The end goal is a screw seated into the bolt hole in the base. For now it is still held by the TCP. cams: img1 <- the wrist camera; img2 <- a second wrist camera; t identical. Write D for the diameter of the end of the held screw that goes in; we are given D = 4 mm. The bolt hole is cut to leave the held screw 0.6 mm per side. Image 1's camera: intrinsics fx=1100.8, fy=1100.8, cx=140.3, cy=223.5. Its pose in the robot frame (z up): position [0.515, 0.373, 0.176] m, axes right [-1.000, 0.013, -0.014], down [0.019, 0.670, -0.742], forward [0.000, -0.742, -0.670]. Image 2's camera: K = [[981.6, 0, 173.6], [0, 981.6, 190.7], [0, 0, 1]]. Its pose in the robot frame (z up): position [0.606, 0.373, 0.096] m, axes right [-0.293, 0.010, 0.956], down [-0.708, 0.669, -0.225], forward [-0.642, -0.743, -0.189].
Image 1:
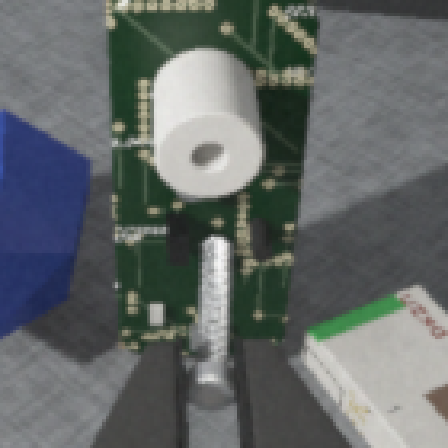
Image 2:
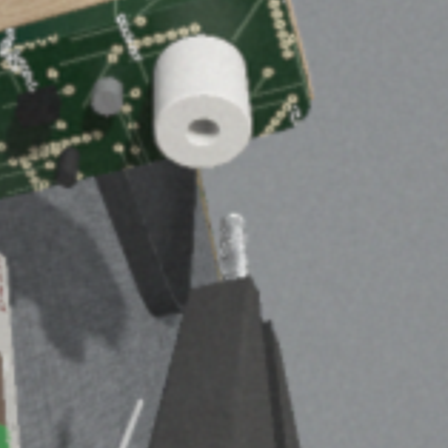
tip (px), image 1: (218, 247)
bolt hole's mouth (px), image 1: (209, 157)
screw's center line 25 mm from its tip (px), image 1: (210, 393)
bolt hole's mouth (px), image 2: (202, 132)
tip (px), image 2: (232, 223)
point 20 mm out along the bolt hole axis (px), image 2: (206, 212)
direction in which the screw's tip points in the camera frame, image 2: [0.01, -0.60, 0.80]
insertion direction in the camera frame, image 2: [-0.01, -0.67, 0.74]
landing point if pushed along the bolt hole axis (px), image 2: (224, 124)
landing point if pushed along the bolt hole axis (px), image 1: (207, 136)

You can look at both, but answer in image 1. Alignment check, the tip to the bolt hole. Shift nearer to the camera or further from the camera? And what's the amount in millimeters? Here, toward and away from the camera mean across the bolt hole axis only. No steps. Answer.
further, 4 mm

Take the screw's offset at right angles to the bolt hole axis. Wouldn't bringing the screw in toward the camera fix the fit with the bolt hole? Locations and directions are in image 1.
No

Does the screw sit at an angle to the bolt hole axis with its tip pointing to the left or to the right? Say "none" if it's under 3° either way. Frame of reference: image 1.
right

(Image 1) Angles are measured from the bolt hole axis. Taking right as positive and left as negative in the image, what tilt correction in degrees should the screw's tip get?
-6°

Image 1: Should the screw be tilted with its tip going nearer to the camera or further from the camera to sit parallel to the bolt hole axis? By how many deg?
nearer, 1°
